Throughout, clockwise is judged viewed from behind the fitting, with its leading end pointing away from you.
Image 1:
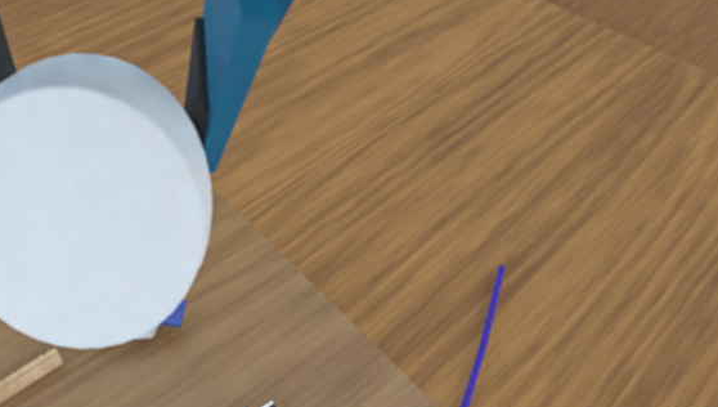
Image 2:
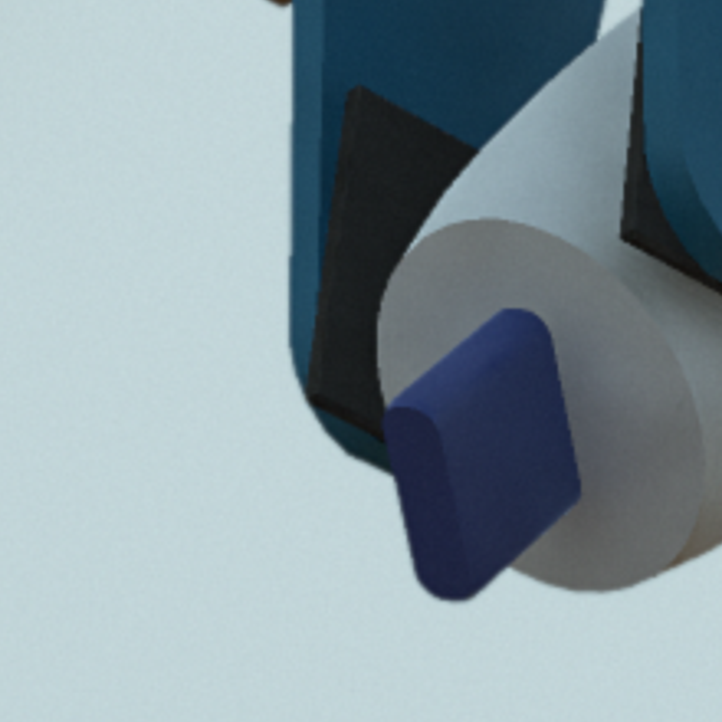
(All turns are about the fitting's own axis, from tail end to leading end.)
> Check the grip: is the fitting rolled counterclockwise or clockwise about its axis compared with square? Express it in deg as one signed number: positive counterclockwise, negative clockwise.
27.5
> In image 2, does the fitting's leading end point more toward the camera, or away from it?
toward
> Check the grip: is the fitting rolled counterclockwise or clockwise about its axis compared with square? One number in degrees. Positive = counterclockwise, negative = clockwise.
27.5
